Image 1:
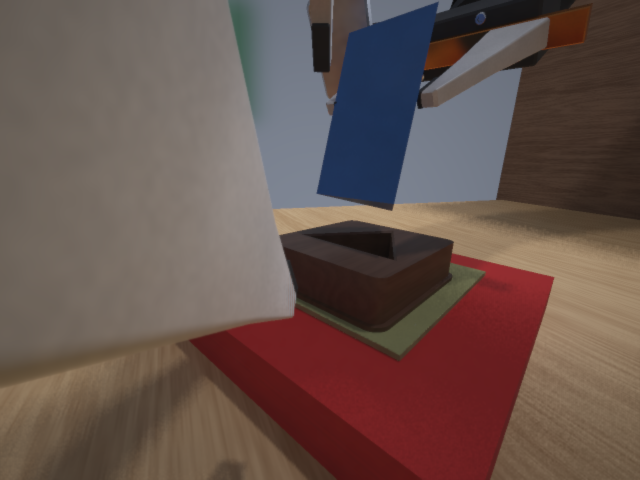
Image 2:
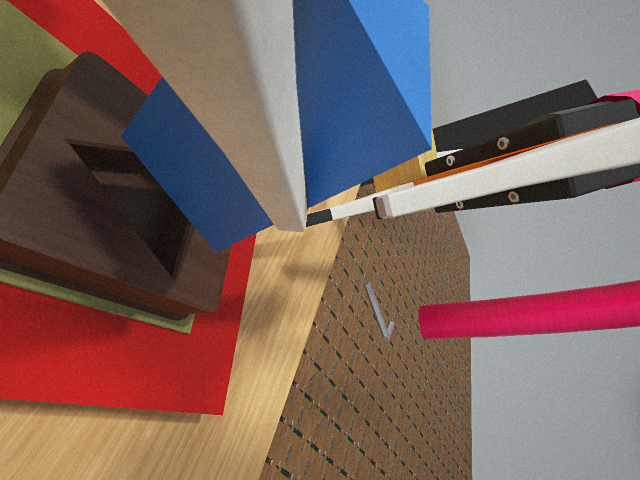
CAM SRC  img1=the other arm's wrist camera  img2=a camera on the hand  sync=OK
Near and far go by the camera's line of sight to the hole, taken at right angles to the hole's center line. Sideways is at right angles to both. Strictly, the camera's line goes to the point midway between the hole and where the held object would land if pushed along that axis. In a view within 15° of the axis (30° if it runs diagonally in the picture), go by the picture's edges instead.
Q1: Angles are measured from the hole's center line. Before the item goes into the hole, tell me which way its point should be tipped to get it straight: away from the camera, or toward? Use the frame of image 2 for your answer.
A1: Toward

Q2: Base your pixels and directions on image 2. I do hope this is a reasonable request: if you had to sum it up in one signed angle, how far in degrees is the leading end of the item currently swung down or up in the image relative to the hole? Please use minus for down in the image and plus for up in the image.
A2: -10°

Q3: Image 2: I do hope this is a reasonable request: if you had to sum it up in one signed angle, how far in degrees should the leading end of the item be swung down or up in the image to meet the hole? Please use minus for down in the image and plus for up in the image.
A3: +10°

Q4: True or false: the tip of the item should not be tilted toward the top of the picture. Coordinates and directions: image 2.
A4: False

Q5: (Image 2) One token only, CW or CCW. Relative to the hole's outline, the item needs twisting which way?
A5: CCW

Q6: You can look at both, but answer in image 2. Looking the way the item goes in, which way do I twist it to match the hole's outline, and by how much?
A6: Counterclockwise, 3°

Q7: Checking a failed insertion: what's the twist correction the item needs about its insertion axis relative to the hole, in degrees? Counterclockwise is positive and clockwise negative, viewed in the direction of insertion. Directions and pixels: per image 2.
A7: 3°

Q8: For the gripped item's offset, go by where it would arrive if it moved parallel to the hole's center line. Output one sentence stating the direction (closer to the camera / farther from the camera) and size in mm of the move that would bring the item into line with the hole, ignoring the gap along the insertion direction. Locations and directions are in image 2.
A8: Move it 2.2 mm closer to the camera.
